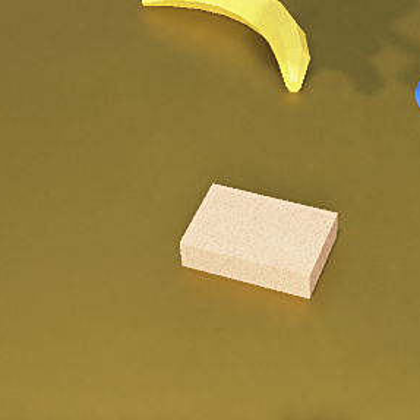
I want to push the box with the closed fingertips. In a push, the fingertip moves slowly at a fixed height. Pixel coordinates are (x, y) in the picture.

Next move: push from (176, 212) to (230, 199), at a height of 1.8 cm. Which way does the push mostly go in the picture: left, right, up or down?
right

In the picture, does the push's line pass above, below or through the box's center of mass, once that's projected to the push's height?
Above it

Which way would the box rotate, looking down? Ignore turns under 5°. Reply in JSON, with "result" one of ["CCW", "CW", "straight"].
{"result": "CW"}
